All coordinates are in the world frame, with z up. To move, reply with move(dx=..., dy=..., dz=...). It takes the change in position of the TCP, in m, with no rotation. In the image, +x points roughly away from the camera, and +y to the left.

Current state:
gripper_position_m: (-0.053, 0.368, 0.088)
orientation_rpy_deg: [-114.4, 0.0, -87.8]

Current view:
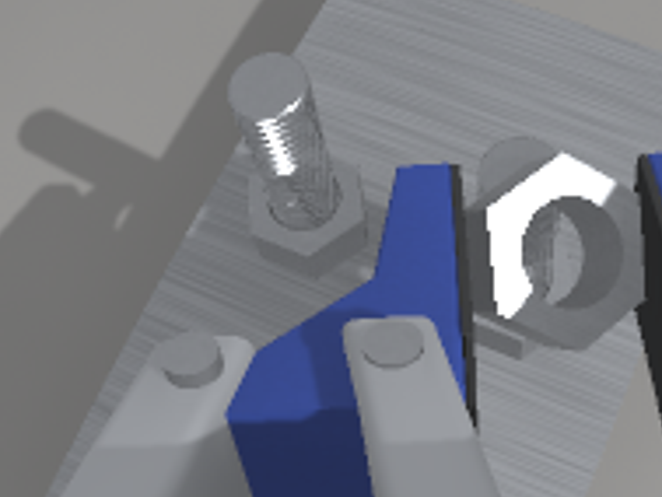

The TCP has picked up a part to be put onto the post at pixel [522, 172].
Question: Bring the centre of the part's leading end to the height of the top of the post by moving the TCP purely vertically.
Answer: move(dx=0.000, dy=0.000, dz=-0.004)
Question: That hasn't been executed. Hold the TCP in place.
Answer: move(dx=0.000, dy=0.000, dz=0.000)
